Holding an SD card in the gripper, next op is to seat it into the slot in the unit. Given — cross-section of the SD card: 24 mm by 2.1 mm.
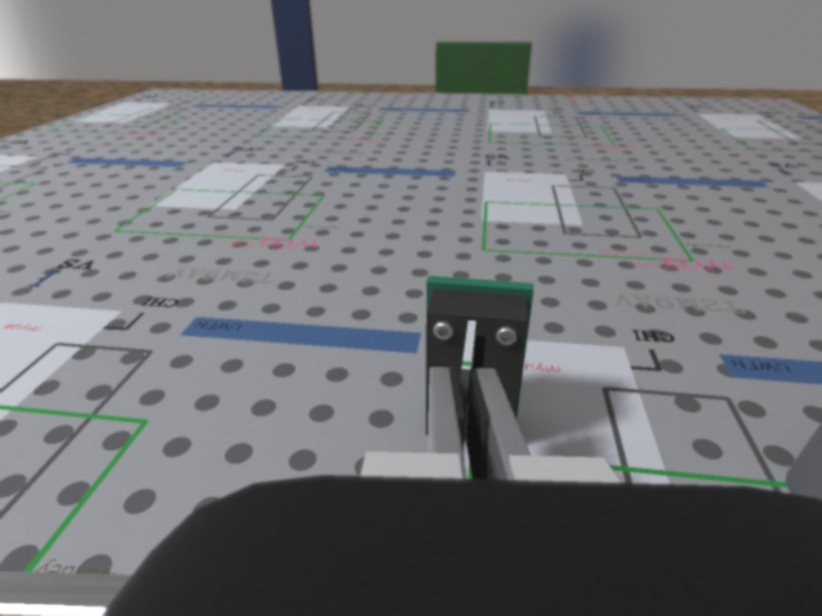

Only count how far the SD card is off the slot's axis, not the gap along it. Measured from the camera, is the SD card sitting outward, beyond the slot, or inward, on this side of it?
Inward

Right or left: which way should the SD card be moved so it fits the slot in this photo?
right
